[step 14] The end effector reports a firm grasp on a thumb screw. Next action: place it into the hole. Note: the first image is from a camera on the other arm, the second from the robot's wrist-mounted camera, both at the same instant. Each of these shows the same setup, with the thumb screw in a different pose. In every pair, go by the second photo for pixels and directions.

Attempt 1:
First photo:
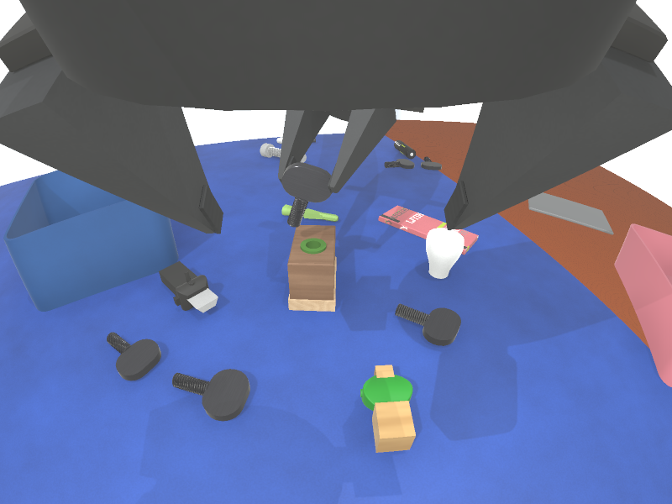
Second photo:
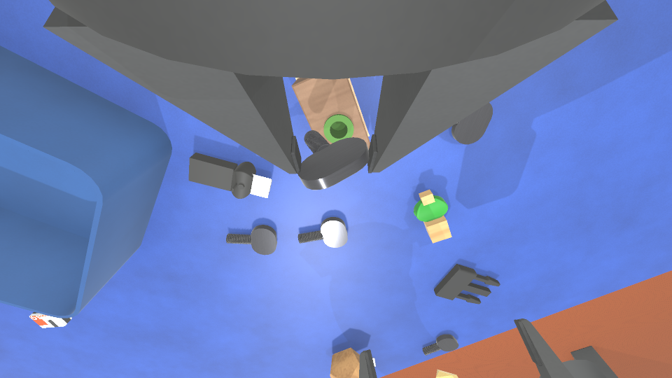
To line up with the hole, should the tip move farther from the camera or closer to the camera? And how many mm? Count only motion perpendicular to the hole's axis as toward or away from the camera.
1.2 mm closer

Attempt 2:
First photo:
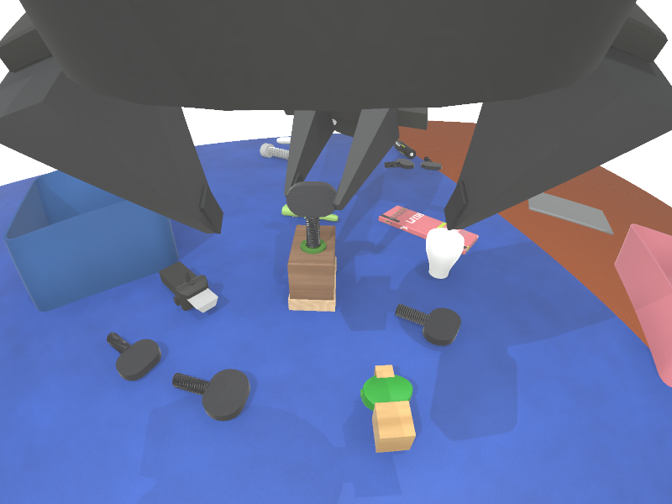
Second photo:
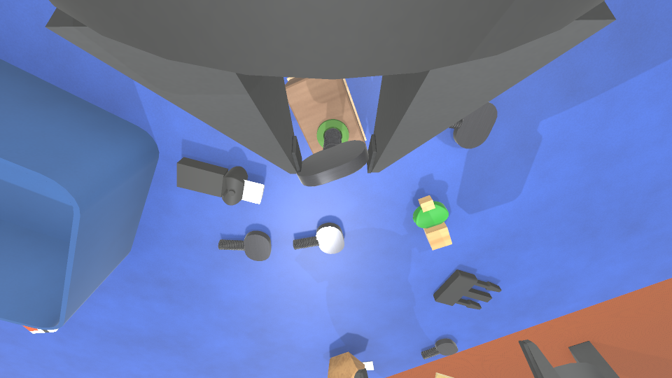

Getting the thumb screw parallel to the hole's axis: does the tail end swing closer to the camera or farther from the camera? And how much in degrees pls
0.3 degrees closer

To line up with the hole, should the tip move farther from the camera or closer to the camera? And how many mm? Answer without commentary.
0.1 mm farther
